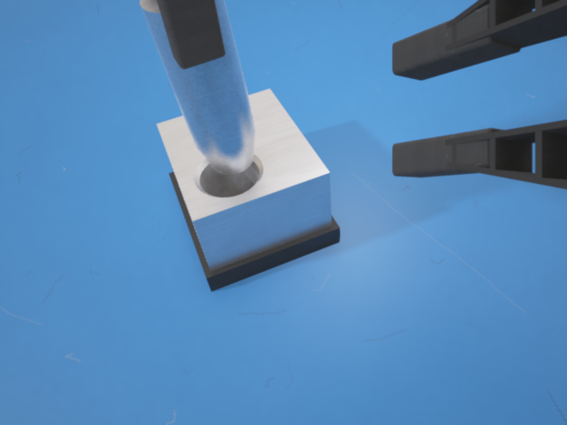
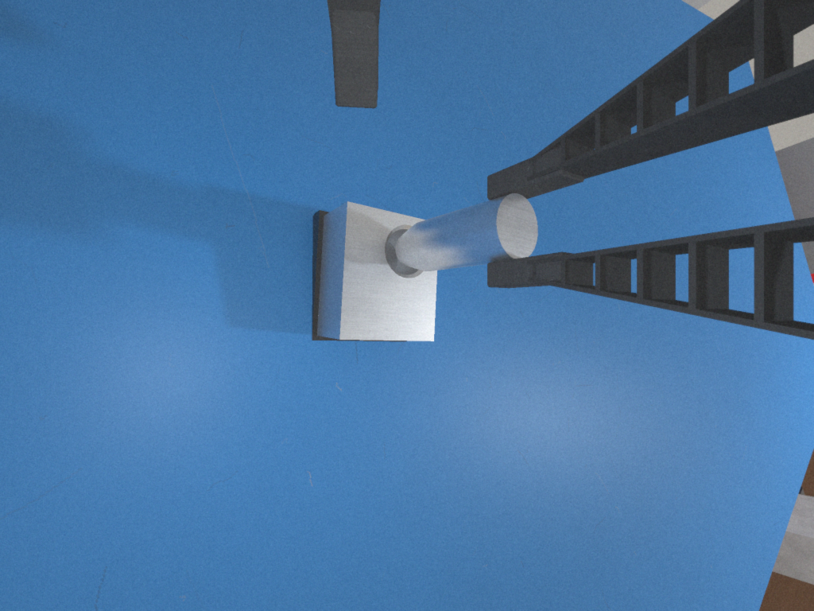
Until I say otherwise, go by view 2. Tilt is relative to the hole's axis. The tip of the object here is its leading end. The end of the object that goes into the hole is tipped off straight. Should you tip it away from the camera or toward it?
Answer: away
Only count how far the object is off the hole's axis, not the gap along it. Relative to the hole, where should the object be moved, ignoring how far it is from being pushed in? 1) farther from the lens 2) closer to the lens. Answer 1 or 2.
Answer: 1
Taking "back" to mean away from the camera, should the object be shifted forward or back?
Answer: back
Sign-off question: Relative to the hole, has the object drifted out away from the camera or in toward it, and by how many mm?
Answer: In toward the camera, 3.1 mm
